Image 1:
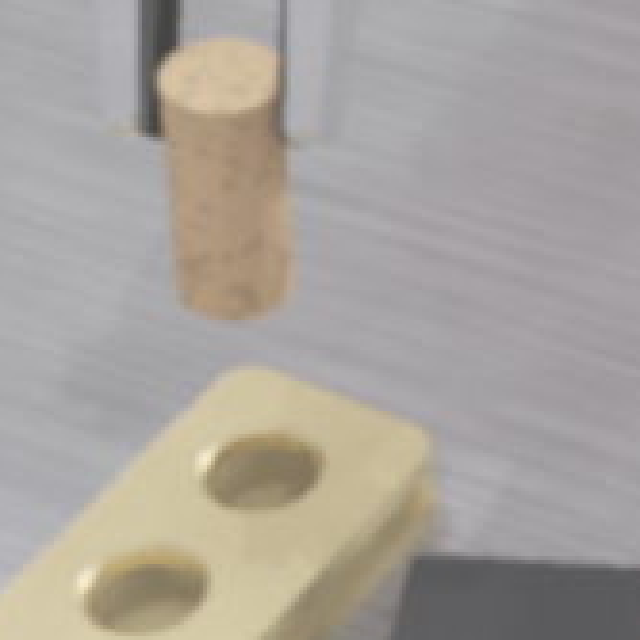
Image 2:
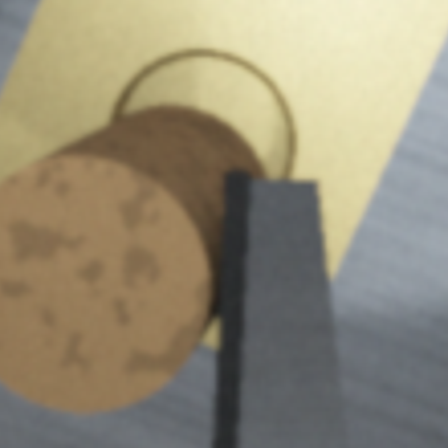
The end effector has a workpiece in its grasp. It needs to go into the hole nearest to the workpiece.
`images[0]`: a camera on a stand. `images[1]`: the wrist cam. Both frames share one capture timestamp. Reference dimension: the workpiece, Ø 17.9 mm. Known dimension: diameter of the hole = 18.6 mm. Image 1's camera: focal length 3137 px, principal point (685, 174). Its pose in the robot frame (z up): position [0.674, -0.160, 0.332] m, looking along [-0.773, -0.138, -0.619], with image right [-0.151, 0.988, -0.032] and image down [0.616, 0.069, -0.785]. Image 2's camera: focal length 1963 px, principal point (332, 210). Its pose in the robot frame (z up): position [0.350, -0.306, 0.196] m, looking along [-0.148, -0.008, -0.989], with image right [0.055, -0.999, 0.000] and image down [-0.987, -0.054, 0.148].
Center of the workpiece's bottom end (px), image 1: (234, 283)
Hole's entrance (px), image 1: (260, 467)
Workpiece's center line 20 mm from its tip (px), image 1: (228, 182)
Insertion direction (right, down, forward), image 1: [0.03, 0.78, 0.62]
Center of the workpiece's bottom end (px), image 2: (171, 204)
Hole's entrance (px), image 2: (201, 144)
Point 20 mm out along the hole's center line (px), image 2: (188, 167)
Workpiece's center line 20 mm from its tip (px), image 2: (132, 239)
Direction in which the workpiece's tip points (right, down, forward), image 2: [0.08, -0.14, 0.99]
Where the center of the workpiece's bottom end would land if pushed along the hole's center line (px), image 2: (200, 153)
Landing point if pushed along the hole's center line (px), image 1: (263, 463)
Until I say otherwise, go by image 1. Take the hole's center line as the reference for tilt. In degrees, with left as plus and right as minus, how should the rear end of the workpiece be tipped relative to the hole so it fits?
+4°
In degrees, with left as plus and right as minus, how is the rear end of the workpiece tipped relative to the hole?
-4°
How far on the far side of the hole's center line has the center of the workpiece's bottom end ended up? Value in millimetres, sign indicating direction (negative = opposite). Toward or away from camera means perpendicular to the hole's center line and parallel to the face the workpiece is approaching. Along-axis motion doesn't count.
0.9
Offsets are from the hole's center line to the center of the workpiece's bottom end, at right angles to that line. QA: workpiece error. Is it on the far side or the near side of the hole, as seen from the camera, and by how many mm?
Far side, 0.9 mm
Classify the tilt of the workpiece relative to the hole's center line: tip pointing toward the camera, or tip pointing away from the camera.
Away
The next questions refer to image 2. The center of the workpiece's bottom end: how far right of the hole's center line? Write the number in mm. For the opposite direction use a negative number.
-0.2
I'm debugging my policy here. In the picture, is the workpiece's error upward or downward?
Downward
